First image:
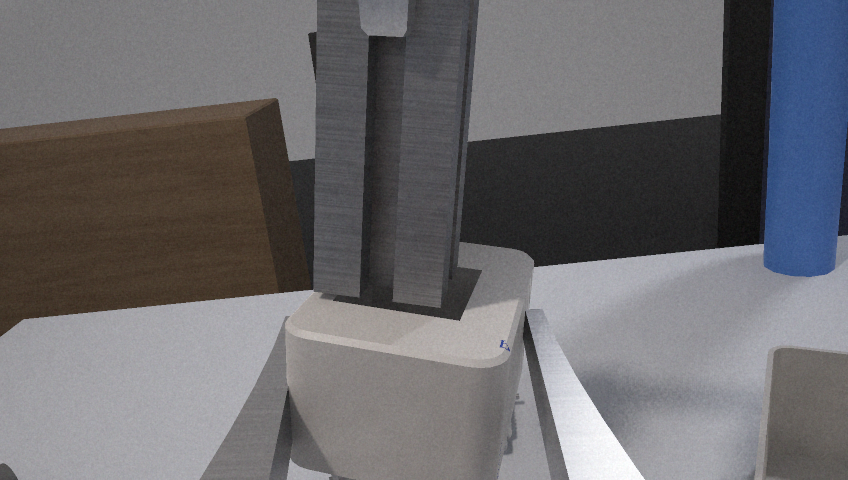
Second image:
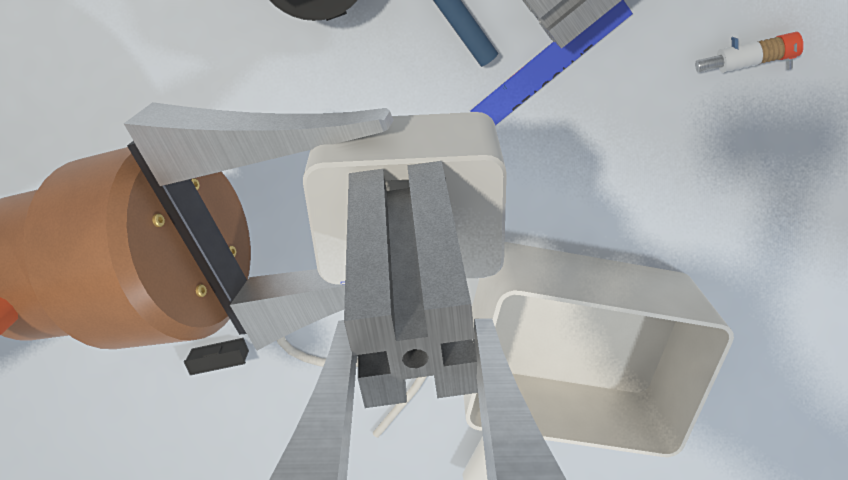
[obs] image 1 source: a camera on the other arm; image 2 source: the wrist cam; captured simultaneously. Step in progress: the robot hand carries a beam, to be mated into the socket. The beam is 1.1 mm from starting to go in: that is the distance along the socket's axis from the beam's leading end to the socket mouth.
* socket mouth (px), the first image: [412, 284]
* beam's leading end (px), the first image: [390, 277]
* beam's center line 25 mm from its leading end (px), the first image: [395, 179]
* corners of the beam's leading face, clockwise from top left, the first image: [349, 252], [457, 265], [440, 307], [313, 291]
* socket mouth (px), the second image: [402, 218]
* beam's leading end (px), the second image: [401, 206]
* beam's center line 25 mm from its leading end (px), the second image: [405, 249]
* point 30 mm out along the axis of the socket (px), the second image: [401, 272]
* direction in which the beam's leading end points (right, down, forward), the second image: [-0.08, -0.56, 0.82]
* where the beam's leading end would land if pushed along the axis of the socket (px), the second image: [401, 204]
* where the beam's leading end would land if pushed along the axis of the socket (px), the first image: [390, 281]
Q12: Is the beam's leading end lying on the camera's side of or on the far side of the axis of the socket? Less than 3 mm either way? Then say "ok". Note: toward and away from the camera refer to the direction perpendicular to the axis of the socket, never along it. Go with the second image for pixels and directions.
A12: camera's side
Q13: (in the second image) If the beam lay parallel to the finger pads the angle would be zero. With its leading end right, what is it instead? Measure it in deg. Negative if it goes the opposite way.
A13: -3.4
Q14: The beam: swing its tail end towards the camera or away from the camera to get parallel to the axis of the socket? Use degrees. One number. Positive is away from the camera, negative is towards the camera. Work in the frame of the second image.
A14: 0.2
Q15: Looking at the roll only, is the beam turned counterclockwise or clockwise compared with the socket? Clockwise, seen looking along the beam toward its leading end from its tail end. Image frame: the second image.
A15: counterclockwise
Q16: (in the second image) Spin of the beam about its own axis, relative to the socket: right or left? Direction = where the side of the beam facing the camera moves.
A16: left
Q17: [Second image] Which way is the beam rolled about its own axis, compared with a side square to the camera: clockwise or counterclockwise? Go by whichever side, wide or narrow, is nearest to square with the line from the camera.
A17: counterclockwise
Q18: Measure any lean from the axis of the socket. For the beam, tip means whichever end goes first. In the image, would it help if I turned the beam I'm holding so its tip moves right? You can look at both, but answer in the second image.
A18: Yes
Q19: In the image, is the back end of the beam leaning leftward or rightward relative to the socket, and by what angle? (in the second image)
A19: Rightward, 3.3°
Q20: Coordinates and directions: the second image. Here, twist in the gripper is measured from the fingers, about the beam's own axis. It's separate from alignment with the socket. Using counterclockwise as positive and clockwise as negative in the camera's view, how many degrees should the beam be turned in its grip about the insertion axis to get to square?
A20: -6.4°
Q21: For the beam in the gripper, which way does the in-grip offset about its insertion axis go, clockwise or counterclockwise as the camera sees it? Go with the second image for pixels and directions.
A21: counterclockwise
